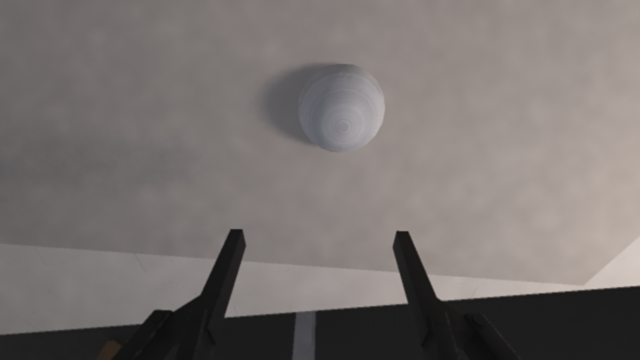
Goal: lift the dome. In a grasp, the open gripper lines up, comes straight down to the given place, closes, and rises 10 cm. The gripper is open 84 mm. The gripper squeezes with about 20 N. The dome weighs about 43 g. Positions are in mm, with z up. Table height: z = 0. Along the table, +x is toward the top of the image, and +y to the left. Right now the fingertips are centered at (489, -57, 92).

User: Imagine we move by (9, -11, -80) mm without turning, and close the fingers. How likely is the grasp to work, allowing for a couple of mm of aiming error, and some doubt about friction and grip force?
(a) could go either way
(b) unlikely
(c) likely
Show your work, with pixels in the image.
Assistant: Open fingertips: (281, 153) and (387, 154)
Their height above the table: 12 mm
Way in: clear.
The fingers overlap it by 9 mm from their tips.
They only catch its edge, so the first finger pushes it aside.
Answer: b

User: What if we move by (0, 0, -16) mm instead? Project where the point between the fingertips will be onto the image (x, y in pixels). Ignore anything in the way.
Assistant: (319, 219)

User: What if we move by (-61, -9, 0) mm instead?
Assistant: (332, 299)

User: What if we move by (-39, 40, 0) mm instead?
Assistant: (257, 279)

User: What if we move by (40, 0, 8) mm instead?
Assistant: (319, 189)

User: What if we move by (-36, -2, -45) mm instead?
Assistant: (323, 227)

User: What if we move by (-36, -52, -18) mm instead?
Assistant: (394, 255)

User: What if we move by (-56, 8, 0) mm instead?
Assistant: (307, 295)

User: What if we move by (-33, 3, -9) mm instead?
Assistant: (315, 263)
